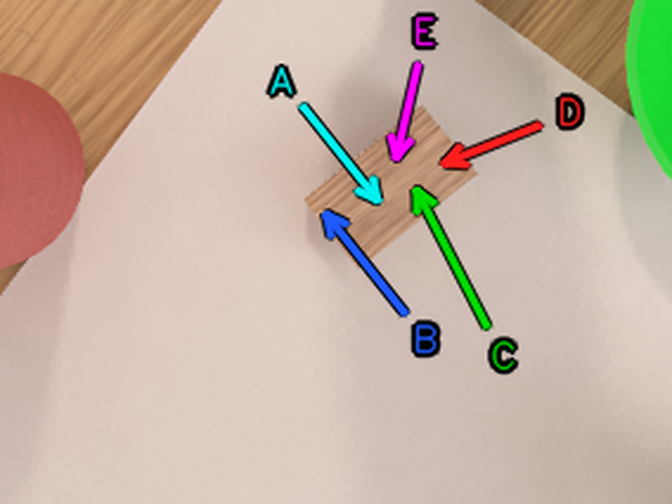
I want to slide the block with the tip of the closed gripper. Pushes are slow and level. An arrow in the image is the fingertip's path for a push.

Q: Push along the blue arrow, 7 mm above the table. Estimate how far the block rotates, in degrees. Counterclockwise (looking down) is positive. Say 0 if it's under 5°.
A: -44

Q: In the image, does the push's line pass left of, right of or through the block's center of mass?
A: Left of it

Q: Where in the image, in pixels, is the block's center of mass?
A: (389, 185)

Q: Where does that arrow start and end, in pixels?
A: From (404, 312) to (326, 214)
